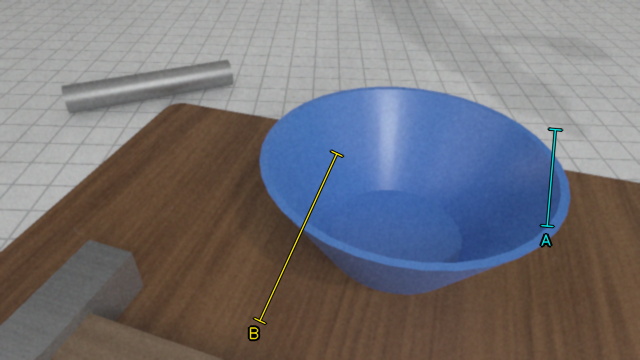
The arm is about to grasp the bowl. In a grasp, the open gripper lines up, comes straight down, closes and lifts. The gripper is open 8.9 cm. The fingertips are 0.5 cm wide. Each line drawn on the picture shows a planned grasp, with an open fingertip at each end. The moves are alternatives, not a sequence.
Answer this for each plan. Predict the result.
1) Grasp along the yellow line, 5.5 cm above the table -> The fingers miss it, and close on air.
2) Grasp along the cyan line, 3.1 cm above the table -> A finger hits the bowl on the way in.
